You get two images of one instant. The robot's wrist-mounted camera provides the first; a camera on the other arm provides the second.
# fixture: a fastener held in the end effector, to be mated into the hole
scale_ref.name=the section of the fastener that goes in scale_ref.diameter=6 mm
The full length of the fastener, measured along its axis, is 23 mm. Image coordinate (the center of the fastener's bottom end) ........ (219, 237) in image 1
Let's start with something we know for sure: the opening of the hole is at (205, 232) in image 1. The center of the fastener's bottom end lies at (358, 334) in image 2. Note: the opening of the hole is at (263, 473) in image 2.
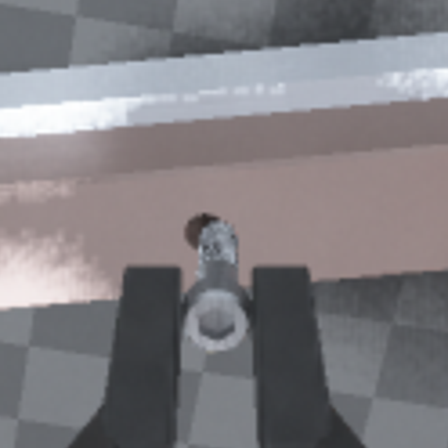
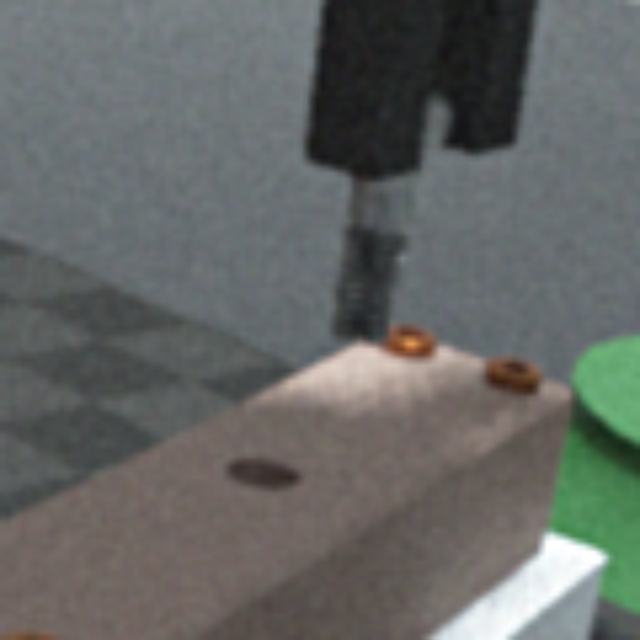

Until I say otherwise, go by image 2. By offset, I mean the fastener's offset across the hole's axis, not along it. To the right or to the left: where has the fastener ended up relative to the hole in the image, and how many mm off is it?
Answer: To the right, 6.8 mm
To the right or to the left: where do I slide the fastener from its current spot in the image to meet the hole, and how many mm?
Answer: To the left, 6.8 mm
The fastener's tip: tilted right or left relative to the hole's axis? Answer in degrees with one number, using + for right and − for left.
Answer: -2
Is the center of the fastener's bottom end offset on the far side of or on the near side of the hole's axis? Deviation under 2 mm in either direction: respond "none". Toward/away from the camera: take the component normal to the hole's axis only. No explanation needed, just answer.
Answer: Near side
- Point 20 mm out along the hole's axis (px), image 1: (203, 299)
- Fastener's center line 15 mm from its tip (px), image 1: (217, 291)
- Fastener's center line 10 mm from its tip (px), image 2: (376, 230)
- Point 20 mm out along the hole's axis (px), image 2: (290, 276)
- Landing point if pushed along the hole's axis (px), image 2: (330, 512)
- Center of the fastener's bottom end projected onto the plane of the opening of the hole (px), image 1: (219, 183)
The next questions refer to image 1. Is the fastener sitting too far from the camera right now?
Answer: No
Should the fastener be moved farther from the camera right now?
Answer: Yes
